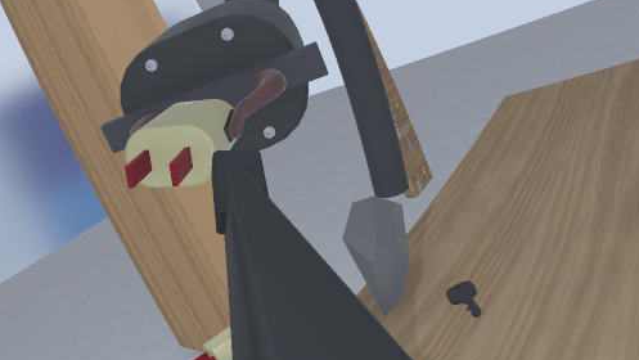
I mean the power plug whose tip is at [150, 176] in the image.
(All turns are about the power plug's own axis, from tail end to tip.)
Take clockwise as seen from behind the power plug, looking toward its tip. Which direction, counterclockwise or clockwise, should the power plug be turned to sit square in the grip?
Clockwise

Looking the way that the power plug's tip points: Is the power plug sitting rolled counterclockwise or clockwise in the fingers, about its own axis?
Counterclockwise

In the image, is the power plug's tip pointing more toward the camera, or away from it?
Toward
